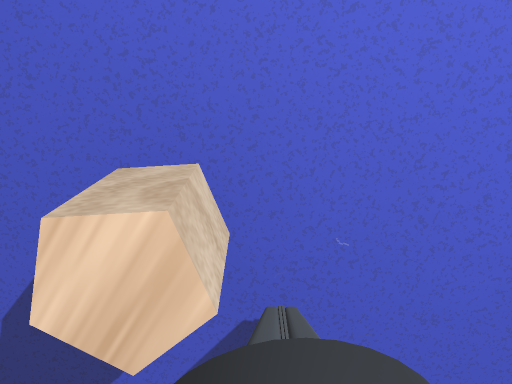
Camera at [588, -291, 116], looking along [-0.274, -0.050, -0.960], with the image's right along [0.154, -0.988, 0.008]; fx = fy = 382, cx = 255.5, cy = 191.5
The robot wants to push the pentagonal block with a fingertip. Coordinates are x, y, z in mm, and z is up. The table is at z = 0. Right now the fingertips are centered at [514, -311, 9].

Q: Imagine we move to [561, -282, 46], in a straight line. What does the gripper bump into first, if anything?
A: The pentagonal block

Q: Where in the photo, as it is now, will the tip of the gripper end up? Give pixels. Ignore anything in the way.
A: [186, 218]

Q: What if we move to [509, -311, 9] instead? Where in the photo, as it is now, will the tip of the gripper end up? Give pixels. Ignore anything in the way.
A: [277, 339]

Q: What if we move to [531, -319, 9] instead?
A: [313, 284]

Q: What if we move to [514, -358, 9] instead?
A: [419, 345]
